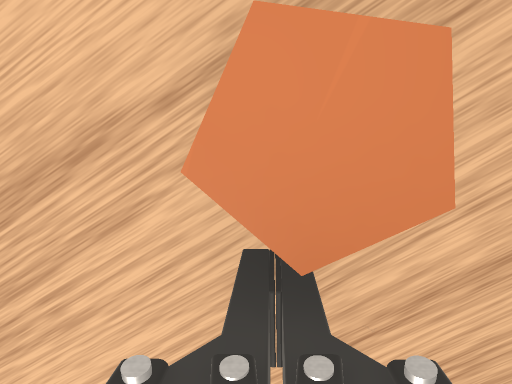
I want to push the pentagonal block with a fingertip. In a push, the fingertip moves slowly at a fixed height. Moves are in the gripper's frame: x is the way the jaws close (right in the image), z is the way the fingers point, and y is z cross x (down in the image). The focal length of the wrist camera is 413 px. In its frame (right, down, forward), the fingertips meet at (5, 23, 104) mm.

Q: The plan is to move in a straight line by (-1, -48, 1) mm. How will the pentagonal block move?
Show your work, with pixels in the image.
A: The push goes from (275, 283) to (268, 90).
In the image, it goes mostly up.
The center of mass is at (314, 121). Projected to the push's height, it's at (310, 113).
The push's line passes left of the center of mass.
Pushing up, left of the center of mass, turns it clockwise.
Answer: It slides, and turns clockwise by about 30° (seen from above).
